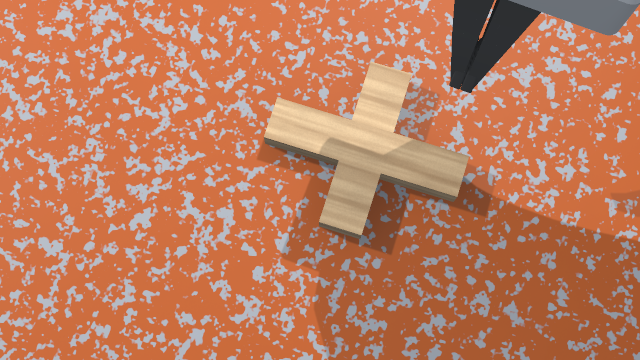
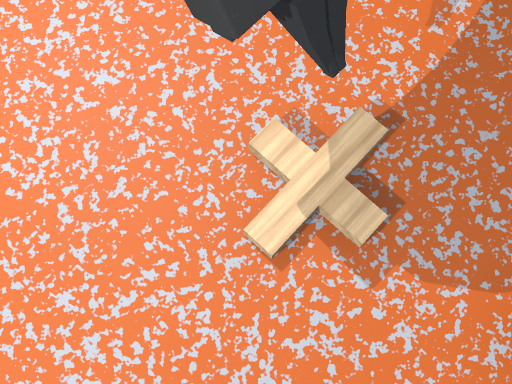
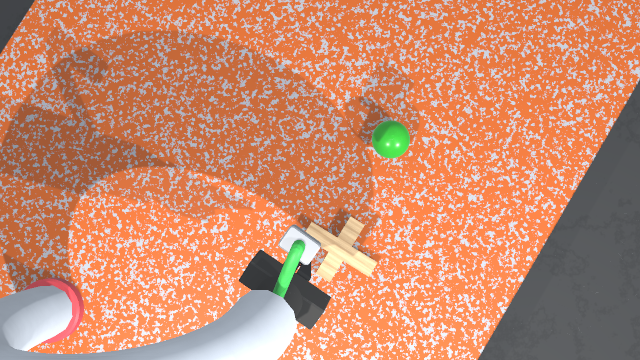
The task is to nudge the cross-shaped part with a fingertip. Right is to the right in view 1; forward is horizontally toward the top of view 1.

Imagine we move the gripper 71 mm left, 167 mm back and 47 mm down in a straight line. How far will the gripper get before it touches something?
About 174 mm
